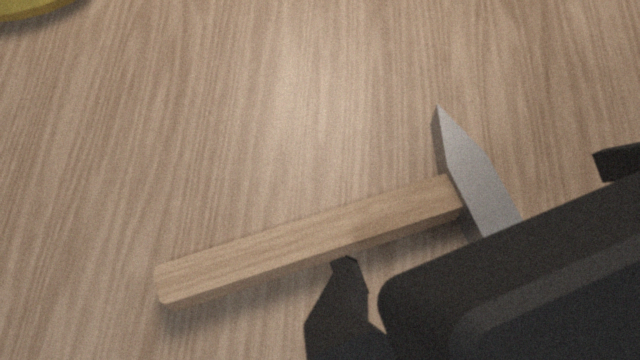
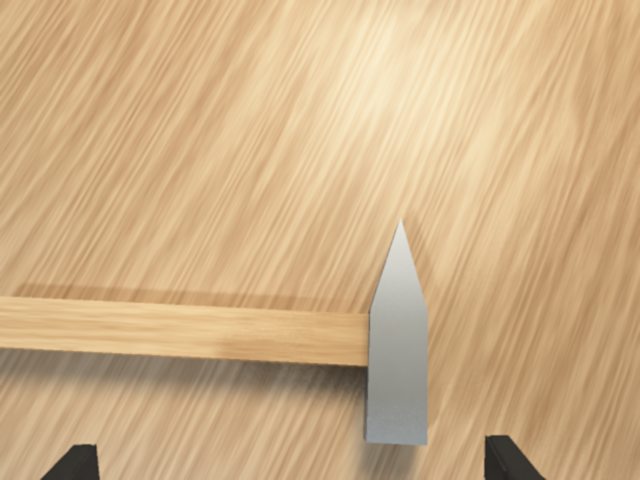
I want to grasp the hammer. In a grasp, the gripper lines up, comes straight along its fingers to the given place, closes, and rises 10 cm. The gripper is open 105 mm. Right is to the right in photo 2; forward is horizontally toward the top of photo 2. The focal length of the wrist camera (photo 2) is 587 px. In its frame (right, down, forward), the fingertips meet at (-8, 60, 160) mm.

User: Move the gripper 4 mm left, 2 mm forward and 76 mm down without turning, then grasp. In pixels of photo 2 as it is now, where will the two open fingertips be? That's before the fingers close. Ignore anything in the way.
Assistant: (161, 437) and (424, 431)

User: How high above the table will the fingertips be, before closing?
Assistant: 13 mm

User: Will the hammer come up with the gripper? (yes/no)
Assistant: no

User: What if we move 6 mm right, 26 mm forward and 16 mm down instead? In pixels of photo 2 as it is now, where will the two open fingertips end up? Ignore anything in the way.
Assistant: (145, 370) and (485, 362)

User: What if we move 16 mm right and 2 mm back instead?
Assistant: (156, 473) and (544, 465)
